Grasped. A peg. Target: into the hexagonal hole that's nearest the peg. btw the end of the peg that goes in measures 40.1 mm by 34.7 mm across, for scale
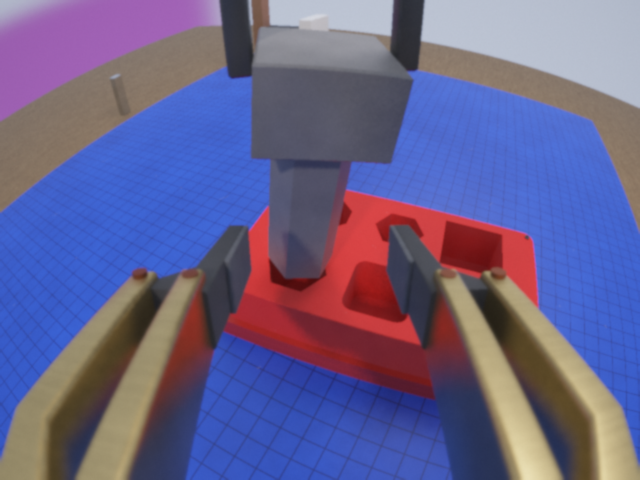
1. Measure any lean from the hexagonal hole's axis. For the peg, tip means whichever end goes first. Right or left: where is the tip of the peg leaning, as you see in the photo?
left
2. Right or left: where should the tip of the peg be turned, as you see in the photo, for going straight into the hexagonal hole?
right
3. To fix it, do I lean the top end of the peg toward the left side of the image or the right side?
Left side
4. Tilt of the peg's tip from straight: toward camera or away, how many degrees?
Away, 3°
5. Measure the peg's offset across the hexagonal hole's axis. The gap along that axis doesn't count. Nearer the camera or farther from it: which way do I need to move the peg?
Nearer the camera.
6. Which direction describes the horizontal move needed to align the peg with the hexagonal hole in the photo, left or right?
Left
